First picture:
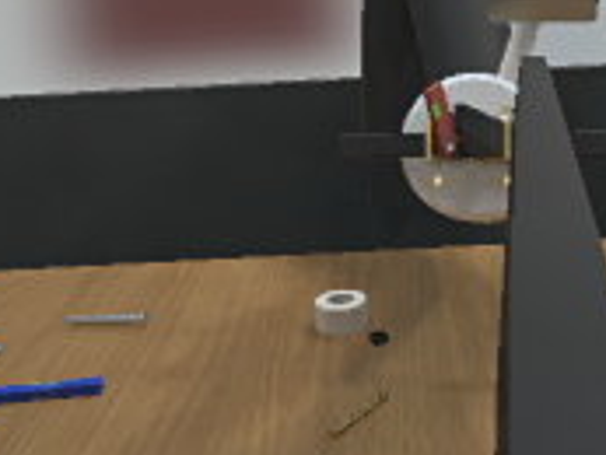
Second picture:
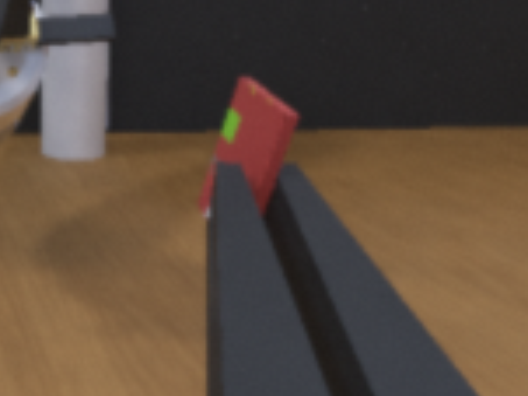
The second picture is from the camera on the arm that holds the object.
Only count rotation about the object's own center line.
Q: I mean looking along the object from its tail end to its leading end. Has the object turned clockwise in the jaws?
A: Yes

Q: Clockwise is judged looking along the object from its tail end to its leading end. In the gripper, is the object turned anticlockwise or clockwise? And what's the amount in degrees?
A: Clockwise, 14°

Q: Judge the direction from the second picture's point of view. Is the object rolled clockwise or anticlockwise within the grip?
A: Clockwise

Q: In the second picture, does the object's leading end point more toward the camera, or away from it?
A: Away
